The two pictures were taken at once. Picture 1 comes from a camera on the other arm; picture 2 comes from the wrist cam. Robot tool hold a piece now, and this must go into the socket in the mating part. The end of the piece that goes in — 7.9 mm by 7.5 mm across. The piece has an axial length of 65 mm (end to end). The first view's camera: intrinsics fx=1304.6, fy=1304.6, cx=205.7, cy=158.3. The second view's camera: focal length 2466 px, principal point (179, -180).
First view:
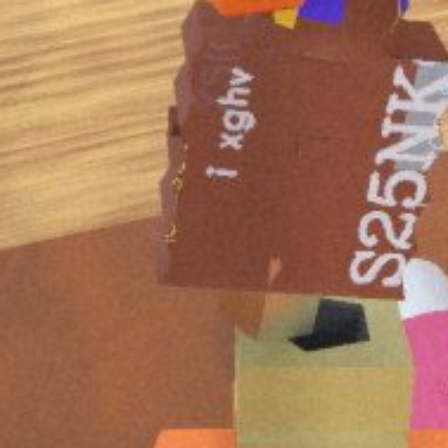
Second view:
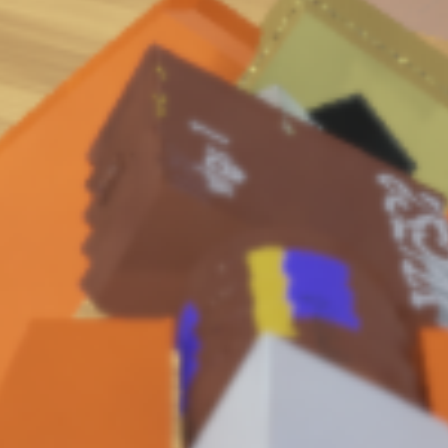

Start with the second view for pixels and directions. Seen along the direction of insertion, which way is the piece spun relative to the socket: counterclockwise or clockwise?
It's spun counterclockwise.
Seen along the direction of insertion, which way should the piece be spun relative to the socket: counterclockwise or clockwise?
It should be spun clockwise.
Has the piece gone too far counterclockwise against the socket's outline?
Yes
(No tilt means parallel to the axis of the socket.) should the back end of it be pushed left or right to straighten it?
left
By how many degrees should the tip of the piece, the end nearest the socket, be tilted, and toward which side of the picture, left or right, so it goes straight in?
4° to the right
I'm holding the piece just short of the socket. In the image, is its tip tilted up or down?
Up
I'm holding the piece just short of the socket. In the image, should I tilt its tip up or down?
Down
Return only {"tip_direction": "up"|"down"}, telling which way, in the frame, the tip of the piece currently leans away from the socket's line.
{"tip_direction": "up"}
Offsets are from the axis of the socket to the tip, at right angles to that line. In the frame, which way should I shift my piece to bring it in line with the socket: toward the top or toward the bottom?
bottom
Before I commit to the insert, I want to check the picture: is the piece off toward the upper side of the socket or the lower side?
It's off toward the upper side in the picture.
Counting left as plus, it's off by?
4 mm
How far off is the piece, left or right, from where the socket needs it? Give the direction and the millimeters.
4 mm left
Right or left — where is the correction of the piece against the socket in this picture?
Right
